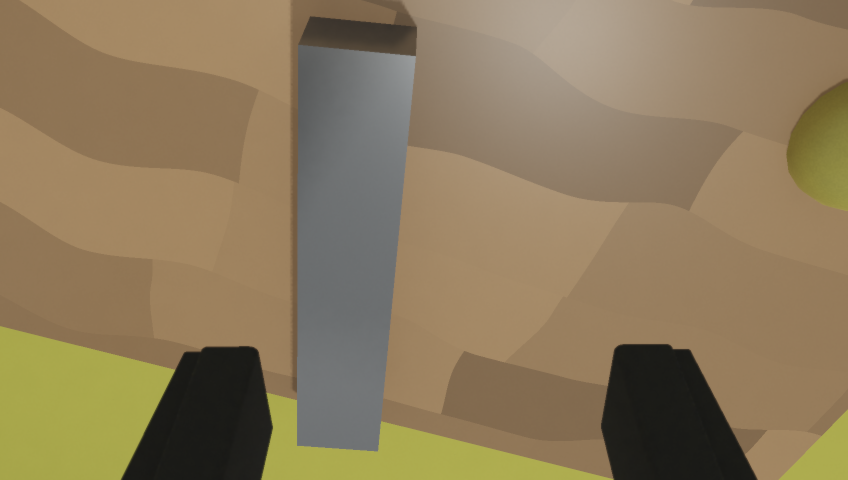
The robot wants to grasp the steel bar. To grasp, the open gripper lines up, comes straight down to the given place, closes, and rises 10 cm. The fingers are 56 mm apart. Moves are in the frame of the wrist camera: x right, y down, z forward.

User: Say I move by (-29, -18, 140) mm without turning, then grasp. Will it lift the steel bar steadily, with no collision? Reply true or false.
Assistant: true

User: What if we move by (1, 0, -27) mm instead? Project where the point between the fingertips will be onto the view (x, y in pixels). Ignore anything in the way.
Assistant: (447, 430)

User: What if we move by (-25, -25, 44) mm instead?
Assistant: (322, 237)

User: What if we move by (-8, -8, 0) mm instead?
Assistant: (385, 339)

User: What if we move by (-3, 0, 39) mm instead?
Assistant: (418, 352)

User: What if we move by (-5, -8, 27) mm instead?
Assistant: (407, 323)

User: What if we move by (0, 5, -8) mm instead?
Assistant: (436, 430)

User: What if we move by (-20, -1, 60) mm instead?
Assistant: (349, 336)
